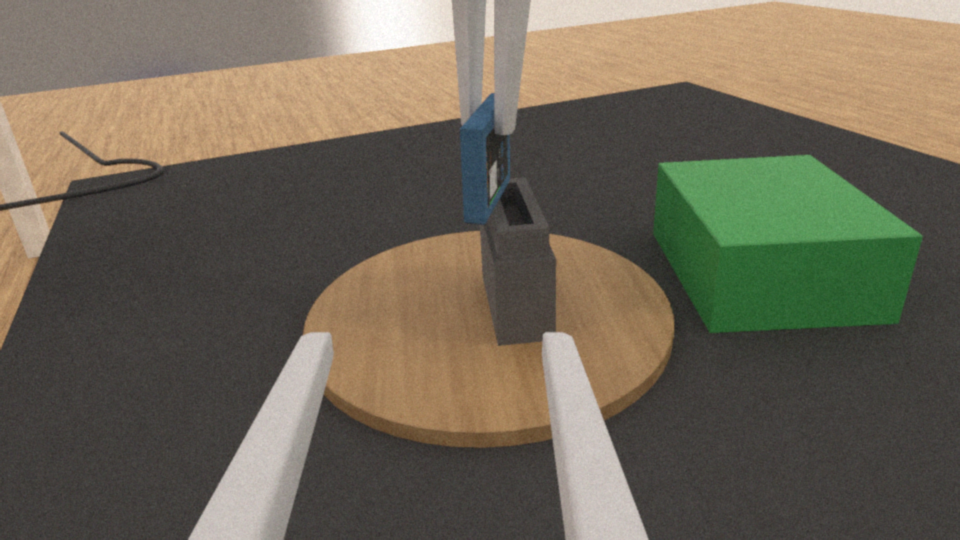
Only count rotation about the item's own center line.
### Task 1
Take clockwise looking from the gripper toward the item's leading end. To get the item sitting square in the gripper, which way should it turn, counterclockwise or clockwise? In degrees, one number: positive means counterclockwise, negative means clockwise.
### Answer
-30.9
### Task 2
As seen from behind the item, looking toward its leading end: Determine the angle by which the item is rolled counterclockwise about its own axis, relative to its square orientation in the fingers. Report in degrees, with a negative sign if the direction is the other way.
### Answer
30.9
